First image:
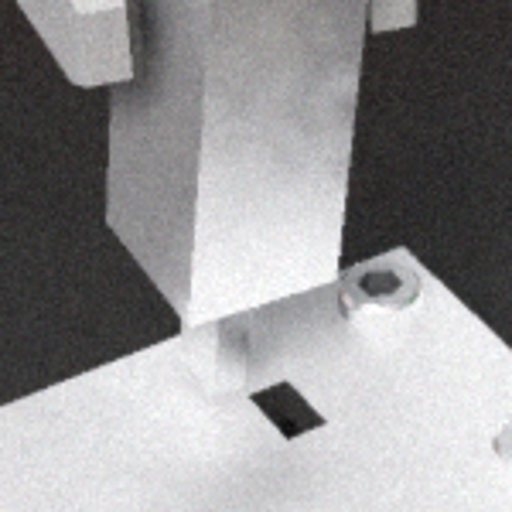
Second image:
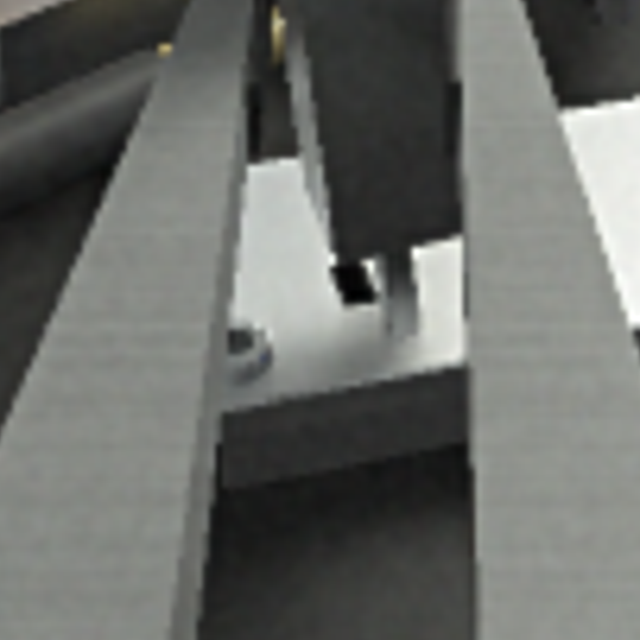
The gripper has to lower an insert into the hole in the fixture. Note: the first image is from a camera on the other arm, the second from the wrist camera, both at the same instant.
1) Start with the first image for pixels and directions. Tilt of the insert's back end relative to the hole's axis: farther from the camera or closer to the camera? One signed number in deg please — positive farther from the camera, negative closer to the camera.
-3.2

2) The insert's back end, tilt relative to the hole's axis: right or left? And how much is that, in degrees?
right, 6.8 deg

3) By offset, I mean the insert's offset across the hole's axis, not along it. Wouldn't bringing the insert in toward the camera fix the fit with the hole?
Yes

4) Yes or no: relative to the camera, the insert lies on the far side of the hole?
Yes

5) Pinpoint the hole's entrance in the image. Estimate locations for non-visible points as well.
(287, 409)

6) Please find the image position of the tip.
(211, 371)

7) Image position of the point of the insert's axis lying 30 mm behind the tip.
(236, 34)

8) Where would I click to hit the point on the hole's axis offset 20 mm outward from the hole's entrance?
(273, 184)

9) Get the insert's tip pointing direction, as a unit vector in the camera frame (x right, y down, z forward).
[-0.06, 0.67, 0.74]

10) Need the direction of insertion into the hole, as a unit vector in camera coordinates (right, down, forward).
[0.06, 0.71, 0.70]

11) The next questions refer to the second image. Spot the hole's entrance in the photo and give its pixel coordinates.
(353, 283)

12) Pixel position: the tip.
(401, 320)

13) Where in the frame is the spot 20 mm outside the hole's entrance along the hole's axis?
(350, 103)

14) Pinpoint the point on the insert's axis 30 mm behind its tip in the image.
(362, 24)

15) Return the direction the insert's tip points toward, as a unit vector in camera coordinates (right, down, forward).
[0.10, 0.92, 0.39]

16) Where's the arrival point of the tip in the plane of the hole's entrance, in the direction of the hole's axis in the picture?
(401, 324)

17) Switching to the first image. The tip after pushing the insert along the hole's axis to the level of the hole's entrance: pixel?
(211, 376)

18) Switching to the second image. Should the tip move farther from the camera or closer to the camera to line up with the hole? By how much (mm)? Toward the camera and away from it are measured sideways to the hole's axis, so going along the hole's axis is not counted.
farther, 5 mm

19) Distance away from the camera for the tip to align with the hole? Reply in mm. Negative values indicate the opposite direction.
5
